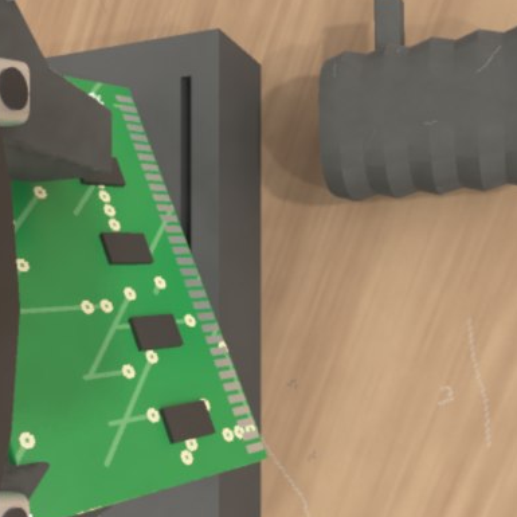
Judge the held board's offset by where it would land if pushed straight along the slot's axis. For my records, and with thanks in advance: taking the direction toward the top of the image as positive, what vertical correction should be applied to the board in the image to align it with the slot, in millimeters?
-2 mm

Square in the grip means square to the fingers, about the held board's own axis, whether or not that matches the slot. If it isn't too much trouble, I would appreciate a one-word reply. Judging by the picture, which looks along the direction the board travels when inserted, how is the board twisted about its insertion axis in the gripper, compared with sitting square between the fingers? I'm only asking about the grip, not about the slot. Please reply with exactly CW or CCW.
CCW

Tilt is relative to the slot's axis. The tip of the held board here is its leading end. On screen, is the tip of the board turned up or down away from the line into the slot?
up

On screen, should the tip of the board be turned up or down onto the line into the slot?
down

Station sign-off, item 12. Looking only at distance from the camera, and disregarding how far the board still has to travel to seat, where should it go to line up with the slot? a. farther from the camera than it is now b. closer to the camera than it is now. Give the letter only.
a

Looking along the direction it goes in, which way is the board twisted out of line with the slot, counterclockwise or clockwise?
It's twisted 26° counterclockwise out of line.

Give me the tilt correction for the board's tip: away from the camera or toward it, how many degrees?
Away from the camera, 20°

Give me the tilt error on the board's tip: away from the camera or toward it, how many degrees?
Toward the camera, 20°

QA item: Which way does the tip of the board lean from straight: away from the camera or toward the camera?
The tip leans 20° toward the camera.
